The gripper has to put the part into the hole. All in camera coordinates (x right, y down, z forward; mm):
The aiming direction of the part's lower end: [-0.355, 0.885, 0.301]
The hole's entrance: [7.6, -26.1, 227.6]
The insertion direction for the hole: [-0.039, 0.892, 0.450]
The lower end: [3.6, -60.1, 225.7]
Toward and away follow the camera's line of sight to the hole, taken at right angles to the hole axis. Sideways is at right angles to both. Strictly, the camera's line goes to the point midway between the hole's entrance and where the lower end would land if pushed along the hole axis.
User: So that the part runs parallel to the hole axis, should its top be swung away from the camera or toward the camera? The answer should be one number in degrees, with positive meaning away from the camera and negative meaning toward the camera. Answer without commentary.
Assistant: -9
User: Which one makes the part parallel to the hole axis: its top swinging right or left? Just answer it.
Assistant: Left
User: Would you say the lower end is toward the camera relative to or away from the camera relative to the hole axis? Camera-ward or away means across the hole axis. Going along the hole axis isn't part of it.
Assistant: Away
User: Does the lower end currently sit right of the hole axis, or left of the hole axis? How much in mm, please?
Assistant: Left, 5.8 mm
